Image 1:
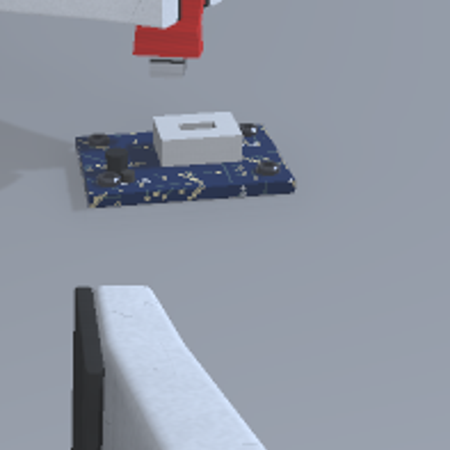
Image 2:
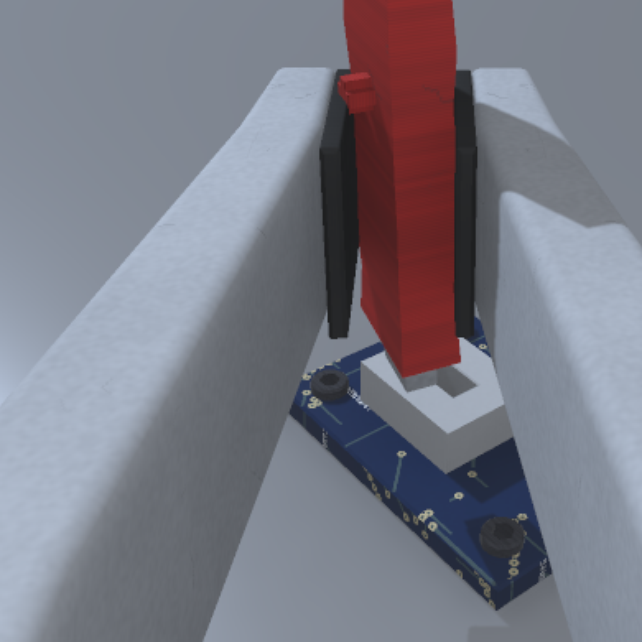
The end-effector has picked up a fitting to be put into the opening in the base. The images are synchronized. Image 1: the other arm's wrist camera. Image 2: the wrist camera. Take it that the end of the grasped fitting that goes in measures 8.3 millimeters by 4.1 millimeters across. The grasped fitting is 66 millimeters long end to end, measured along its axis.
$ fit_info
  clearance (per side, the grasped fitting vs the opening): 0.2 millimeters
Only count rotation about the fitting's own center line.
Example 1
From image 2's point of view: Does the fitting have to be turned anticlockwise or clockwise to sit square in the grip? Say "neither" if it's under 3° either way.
clockwise
